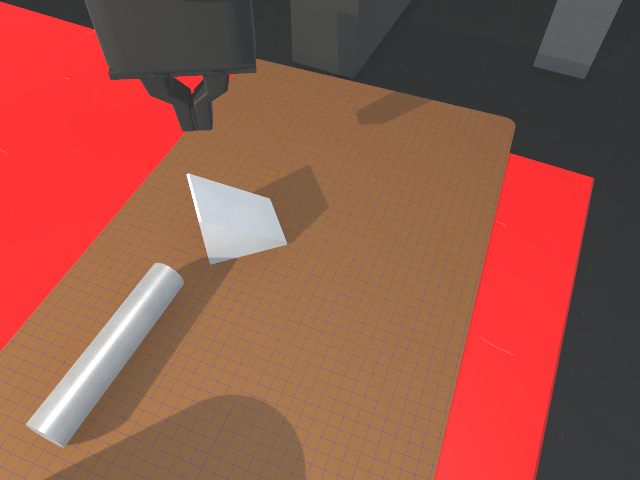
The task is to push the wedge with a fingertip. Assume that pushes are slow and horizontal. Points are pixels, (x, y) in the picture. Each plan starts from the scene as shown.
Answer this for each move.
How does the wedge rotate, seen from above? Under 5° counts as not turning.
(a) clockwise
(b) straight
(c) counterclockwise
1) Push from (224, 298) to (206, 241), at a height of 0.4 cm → a
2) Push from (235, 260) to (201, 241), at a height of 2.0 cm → a
